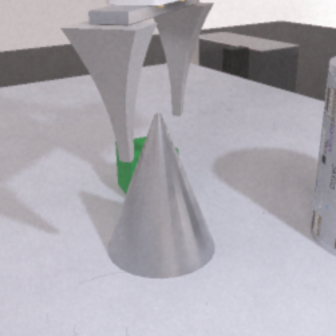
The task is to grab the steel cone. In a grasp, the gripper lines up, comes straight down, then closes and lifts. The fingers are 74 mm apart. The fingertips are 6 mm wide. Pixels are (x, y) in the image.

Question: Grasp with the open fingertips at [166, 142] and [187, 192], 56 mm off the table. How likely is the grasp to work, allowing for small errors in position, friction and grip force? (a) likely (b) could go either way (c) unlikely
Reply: c
